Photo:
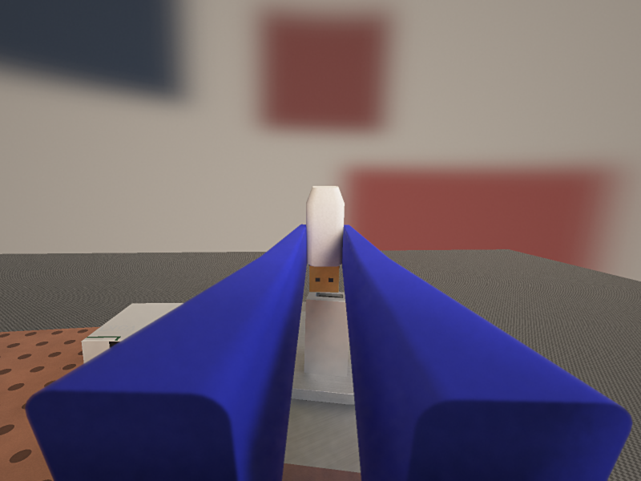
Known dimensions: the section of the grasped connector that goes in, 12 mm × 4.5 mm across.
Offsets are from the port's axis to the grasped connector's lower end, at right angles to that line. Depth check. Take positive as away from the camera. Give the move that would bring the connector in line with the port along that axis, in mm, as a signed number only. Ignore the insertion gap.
+12.1

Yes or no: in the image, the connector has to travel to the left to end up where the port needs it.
No

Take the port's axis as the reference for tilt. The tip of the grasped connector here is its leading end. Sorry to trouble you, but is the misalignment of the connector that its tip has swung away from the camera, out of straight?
Yes
